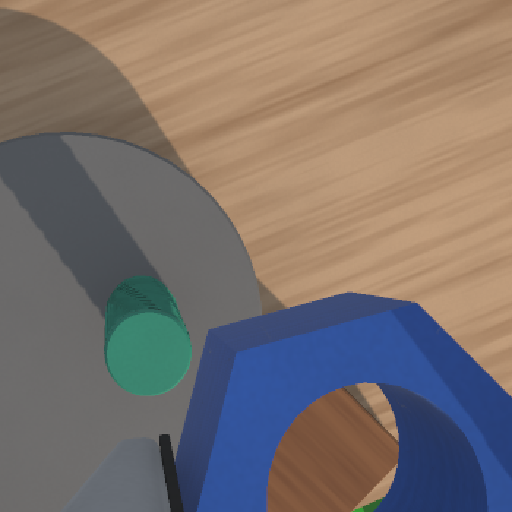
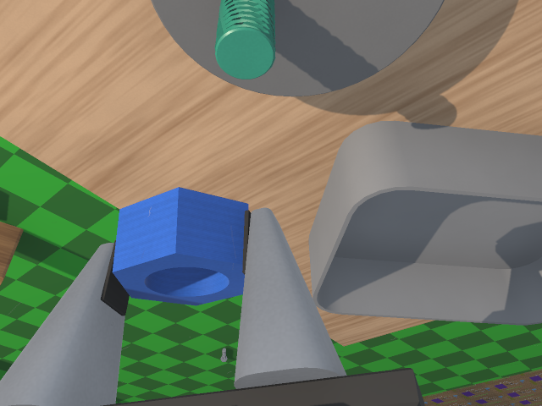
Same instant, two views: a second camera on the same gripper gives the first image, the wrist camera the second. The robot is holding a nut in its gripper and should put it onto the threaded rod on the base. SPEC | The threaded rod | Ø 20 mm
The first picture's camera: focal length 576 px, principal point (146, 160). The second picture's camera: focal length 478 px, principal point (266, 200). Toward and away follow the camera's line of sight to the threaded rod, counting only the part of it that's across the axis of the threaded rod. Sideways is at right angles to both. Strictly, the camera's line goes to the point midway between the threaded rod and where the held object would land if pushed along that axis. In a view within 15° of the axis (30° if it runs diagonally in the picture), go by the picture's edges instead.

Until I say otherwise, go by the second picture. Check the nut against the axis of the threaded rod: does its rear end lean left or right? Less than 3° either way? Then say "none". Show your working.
Leading end at (189, 222)
10 mm back along its center line: (188, 257)
If it were straight, that would be at (185, 253)
The difference has a component of 3.0 px right
At about 3.96 px/mm, that's 3.0 / 3.96 = 0.8 mm
Its rear end leans asin(0.8 / 10) = 5° that way, so its leading end points left
So: Right

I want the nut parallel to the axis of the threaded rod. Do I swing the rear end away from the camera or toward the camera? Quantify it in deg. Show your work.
Leading end at (189, 222)
10 mm back along its center line: (188, 257)
If it were straight, that would be at (185, 253)
The difference has a component of 3.4 px away from the camera
At about 2.13 px/mm, that's 3.4 / 2.13 = 1.6 mm
Its rear end leans asin(1.6 / 10) = 9° that way, so its leading end points toward the camera
So: Toward, 9°

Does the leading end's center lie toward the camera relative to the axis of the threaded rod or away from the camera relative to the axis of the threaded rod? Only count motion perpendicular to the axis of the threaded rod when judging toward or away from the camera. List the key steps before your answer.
The second picture: leading end at (189, 222), threaded rod at (245, 55)
The first picture: leading end at (315, 441), threaded rod at (148, 353)
Let g be the gap along the axis, d the offset away from the second picture's camera, and s the offset to the right in the second picture
s ≈ -11.7 mm
In the second picture it looks 43.6 mm out along the axis: 0.55 g + 0.83 d + 0.05 s = 43.6
In the first picture it looks 13.4 mm out along the axis: 0.34 g - 0.78 d - 0.52 s = 13.4
Solving: g = 57.0 mm, d = 15.5 mm
So: Away

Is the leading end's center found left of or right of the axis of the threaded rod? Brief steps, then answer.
Leading end at (189, 222), threaded rod at (245, 55)
Gap along the axis ≈ 56.9 mm
Pushed straight on, it lands at (206, 90)
Its miss has a component of 35.4 px left
Scale that way ≈ 3.03 px/mm
Offset = 35.4 / 3.03 = 11.7 mm
So: Left
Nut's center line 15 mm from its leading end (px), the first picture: (368, 492)
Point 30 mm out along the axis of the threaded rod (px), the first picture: (158, 417)
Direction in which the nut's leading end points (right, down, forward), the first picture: [-0.05, 0.16, 0.99]
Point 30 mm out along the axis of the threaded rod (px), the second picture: (242, 117)
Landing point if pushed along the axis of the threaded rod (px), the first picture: (225, 311)

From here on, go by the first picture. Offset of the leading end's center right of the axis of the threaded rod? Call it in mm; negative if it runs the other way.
19.1

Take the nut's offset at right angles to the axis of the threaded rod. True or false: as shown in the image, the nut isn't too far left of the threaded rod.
True
